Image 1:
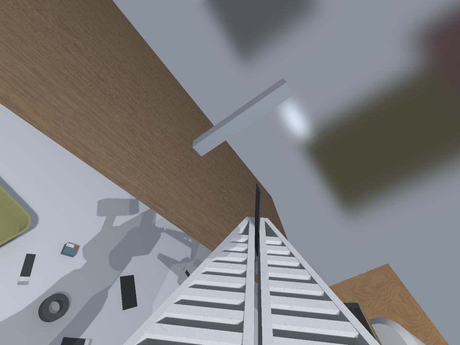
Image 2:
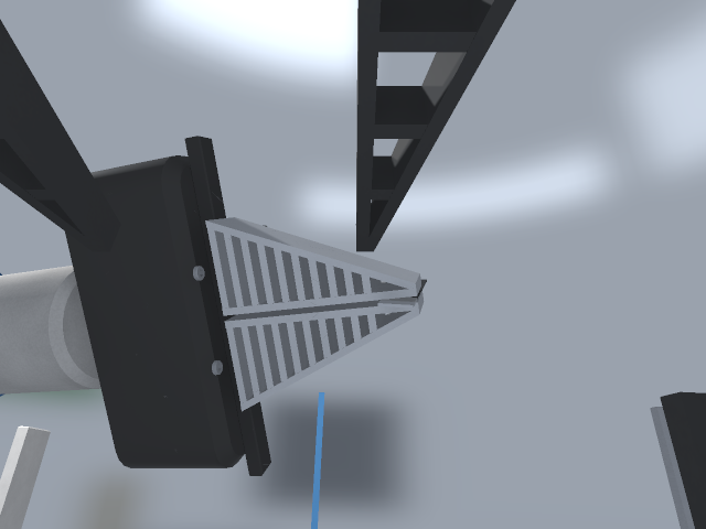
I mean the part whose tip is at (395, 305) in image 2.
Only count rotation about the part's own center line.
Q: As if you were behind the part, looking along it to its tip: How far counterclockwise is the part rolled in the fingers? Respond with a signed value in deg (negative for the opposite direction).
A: +8

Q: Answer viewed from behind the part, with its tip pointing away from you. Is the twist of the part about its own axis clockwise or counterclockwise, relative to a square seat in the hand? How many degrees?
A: 8 degrees counterclockwise

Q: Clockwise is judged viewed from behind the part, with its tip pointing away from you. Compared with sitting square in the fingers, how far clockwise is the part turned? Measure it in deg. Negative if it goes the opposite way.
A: -8
